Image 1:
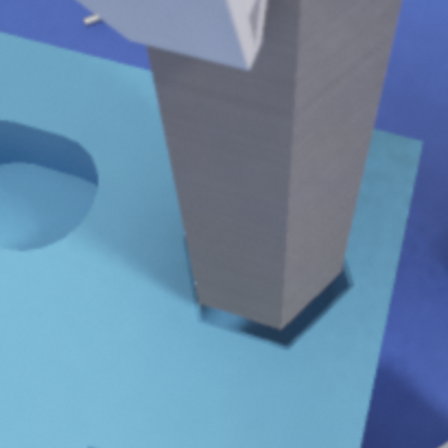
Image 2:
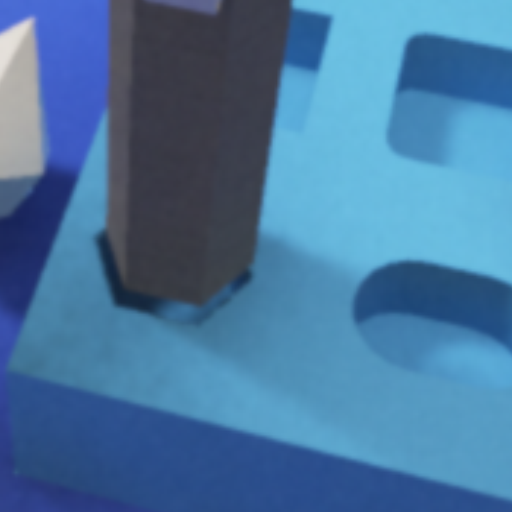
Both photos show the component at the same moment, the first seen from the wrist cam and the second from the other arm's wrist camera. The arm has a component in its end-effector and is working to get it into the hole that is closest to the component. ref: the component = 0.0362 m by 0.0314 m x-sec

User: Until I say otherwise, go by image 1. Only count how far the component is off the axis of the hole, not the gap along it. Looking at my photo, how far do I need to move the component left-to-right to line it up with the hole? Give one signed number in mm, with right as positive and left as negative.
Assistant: +1.0 mm
